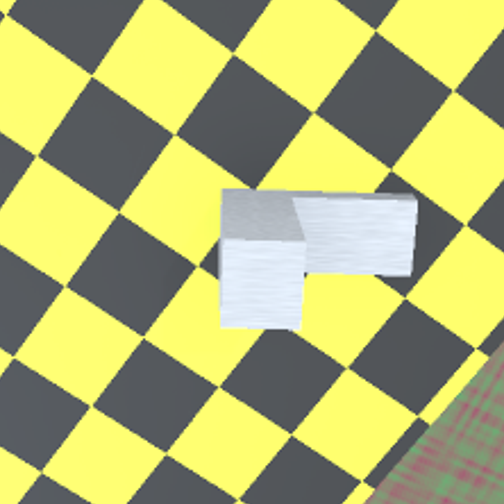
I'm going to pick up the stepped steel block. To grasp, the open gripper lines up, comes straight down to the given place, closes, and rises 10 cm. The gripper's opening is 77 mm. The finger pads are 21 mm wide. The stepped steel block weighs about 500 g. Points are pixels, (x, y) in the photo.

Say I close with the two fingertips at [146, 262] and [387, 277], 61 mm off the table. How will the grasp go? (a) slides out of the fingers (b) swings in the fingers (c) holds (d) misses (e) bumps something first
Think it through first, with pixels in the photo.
Way in: clear.
The fingers overlap it by 5 mm from their tips.
Width at the pads: 25 mm
Once gripped, the pads press on it head-on.
Weight: about 500 g
Center of mass: [279, 248], 9 mm horizontally from the middle of where it's gripped
The pads can hold that.
Answer: c
